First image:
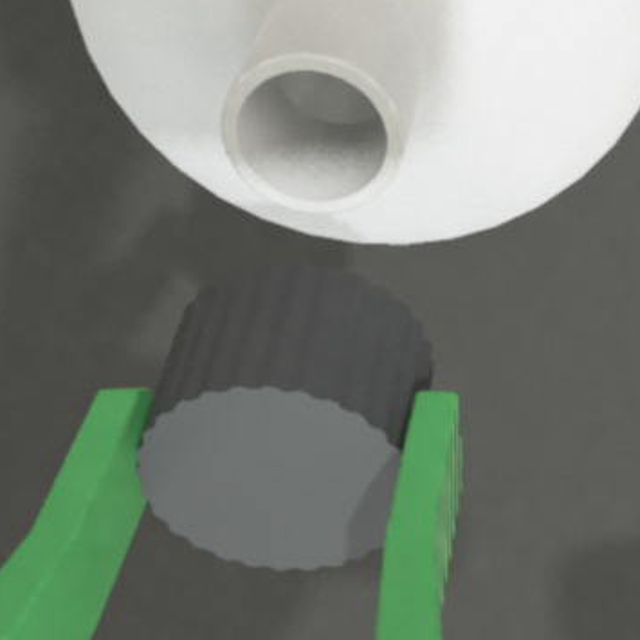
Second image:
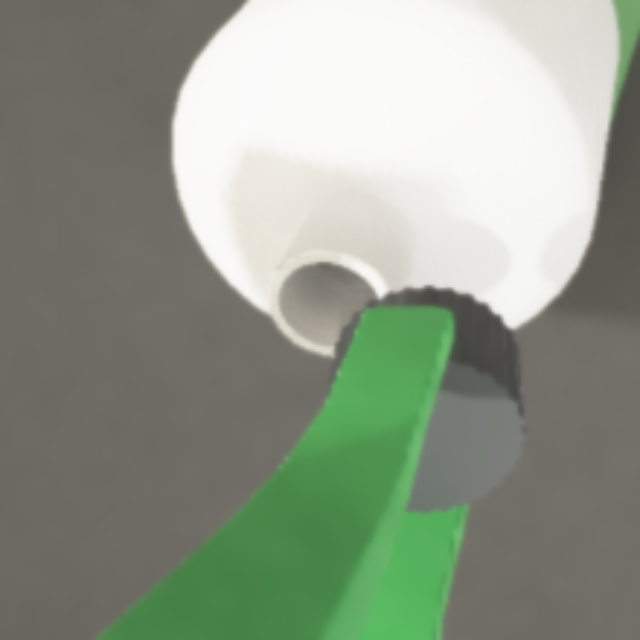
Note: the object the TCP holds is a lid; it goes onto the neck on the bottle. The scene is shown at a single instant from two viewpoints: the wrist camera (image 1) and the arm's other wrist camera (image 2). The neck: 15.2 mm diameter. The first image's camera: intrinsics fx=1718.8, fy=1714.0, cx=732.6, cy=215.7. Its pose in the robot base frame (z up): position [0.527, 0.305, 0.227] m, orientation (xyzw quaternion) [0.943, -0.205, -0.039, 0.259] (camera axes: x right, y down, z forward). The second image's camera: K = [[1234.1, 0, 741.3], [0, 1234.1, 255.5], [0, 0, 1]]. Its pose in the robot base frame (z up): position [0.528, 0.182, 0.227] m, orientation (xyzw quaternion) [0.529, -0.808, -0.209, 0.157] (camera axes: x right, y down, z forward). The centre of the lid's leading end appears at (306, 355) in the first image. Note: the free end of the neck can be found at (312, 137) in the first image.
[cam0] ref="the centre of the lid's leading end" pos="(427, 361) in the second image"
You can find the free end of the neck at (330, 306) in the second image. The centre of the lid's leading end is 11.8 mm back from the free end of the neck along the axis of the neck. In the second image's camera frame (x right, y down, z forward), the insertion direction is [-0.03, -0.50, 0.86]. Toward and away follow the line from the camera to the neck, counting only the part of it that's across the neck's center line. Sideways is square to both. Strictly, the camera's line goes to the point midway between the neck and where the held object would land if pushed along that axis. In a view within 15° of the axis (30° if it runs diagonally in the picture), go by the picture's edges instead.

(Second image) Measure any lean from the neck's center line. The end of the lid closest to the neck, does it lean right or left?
It leans left.
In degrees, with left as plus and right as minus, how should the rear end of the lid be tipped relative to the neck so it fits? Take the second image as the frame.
+9°
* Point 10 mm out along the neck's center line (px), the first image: (289, 196)
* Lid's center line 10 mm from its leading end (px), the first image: (284, 445)
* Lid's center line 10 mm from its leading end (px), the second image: (425, 416)
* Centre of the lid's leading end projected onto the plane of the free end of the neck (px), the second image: (445, 305)
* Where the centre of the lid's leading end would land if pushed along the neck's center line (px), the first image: (331, 278)
